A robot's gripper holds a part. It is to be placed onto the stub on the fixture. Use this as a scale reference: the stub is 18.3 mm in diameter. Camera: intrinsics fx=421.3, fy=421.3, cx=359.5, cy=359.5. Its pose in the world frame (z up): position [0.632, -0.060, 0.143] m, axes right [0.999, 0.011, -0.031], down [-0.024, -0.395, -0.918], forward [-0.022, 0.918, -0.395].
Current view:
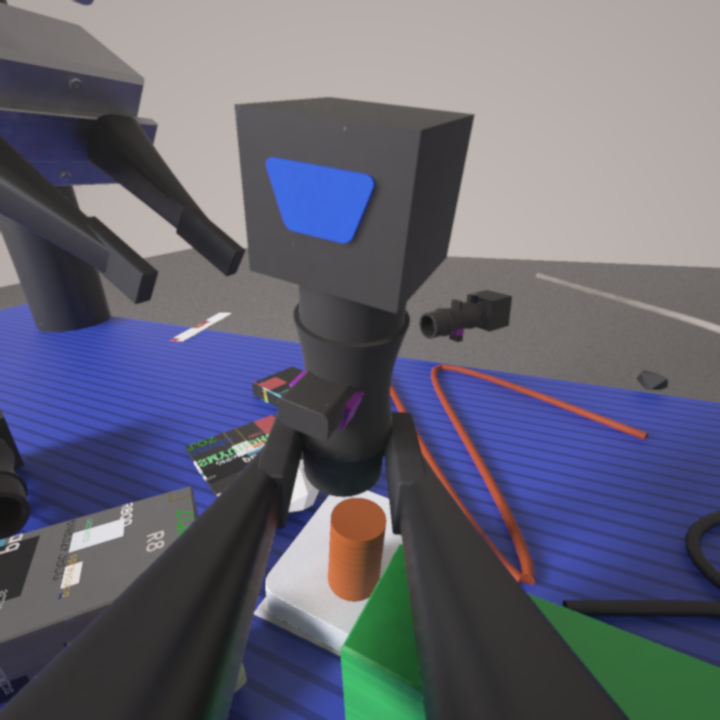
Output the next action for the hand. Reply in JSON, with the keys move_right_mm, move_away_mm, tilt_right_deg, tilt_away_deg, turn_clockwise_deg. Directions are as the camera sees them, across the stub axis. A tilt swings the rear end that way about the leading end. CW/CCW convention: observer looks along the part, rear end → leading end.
{"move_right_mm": 6.1, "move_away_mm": 1.3, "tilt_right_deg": 0, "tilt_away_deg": 10, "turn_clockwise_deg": 0}
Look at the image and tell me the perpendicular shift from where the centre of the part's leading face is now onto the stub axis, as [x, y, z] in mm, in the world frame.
[6.1, 1.2, -0.5]
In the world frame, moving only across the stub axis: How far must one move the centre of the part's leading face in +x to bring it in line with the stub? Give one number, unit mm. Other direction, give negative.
6.1
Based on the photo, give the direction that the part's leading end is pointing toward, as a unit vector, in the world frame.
[-0.10, 0.22, -0.97]
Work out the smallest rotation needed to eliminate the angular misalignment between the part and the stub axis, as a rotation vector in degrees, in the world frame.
[-10, 0, 1]
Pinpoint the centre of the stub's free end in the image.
(358, 517)
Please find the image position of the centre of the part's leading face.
(342, 464)
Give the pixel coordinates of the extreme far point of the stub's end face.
(359, 497)
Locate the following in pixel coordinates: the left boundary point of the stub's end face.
(330, 515)
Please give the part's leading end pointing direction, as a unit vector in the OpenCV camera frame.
[-0.06, 0.81, 0.59]
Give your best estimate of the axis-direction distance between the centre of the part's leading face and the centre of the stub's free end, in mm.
22.5
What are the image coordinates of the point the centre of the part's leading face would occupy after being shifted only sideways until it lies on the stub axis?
(363, 463)
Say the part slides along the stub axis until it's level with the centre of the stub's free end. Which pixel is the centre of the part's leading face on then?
(339, 519)
